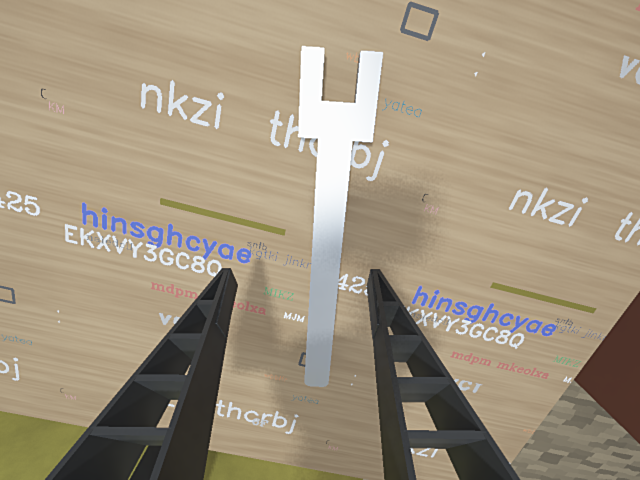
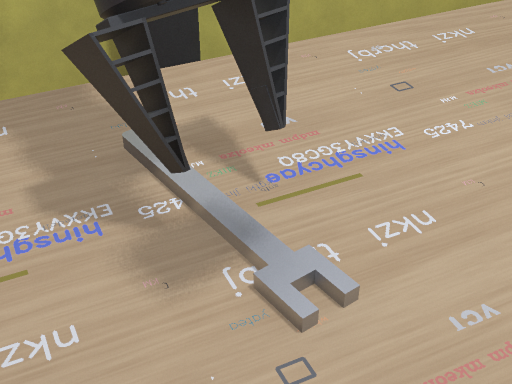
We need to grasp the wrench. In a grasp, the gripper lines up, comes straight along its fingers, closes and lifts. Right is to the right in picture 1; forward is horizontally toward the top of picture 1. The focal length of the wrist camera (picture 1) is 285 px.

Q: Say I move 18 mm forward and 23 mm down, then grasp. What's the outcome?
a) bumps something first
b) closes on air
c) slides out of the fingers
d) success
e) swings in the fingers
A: b

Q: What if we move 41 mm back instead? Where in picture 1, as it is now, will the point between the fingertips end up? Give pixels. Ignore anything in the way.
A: [303, 347]

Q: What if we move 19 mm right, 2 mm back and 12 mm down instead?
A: [338, 271]

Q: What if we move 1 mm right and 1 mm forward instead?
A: [303, 275]

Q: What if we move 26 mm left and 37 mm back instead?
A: [253, 340]
